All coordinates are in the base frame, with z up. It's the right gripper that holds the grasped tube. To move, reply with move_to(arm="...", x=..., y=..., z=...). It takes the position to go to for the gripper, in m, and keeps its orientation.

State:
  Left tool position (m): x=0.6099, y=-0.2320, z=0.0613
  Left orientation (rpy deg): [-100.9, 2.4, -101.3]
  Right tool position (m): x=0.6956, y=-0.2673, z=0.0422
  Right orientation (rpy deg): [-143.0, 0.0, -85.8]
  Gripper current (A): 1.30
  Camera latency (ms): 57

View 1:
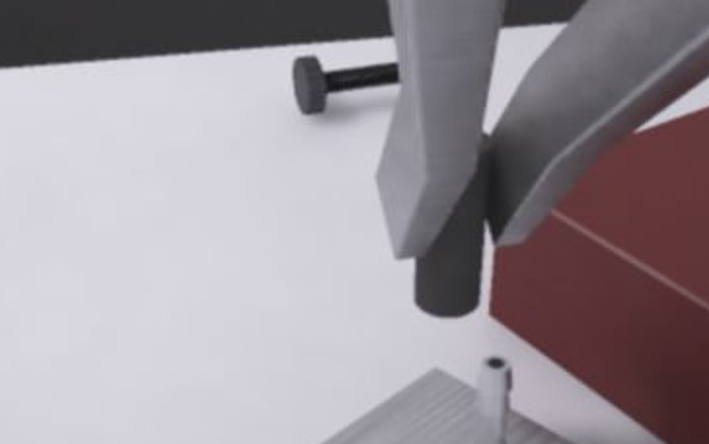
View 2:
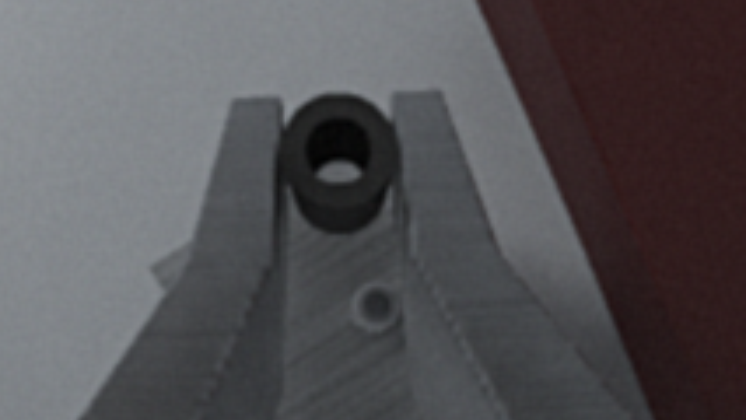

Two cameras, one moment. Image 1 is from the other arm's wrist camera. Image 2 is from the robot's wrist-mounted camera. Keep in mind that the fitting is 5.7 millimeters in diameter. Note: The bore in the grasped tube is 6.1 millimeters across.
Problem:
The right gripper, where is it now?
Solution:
x=0.6956, y=-0.2673, z=0.0422

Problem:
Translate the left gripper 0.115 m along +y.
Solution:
move_to(arm="left", x=0.6099, y=-0.1170, z=0.0613)
